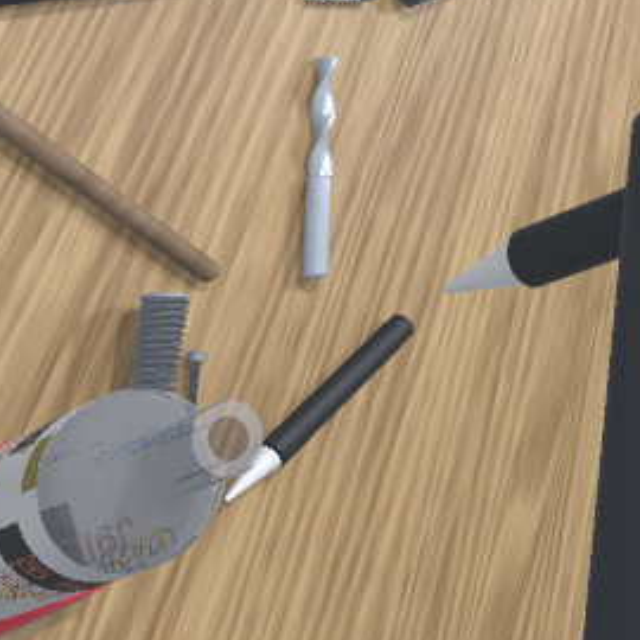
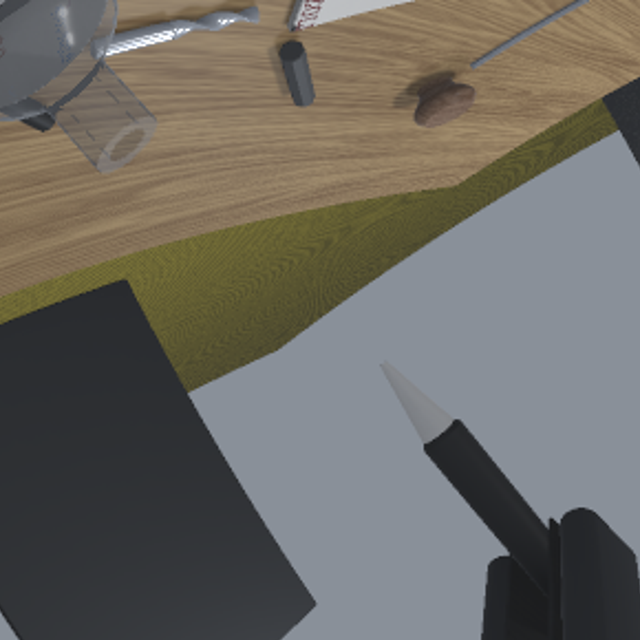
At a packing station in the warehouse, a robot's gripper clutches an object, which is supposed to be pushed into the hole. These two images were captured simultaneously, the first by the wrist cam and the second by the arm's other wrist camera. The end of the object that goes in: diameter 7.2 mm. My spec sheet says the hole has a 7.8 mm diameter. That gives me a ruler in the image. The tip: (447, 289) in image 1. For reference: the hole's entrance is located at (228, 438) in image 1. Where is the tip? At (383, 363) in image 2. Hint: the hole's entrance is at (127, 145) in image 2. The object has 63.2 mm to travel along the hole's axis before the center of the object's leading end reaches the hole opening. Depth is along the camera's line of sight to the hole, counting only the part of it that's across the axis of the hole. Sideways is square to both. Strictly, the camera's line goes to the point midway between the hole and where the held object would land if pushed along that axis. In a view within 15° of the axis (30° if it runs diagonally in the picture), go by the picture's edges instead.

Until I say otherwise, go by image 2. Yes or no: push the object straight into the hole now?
No. Tilt the object's rear end 3° to the right, pivoting on its tip. Move the object 0.74 cm to the left and 0.23 cm nearer to the camera. Then slide it straight in.

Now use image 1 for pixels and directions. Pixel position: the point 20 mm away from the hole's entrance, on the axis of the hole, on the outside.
(294, 410)

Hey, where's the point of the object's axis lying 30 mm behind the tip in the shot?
(596, 232)

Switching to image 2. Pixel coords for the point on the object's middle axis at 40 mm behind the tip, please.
(515, 524)

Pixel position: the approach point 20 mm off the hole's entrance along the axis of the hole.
(193, 218)

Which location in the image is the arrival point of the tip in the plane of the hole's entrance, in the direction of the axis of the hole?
(161, 120)

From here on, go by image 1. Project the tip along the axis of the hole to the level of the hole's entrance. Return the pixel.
(215, 396)

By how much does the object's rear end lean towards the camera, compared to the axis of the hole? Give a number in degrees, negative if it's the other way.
-1
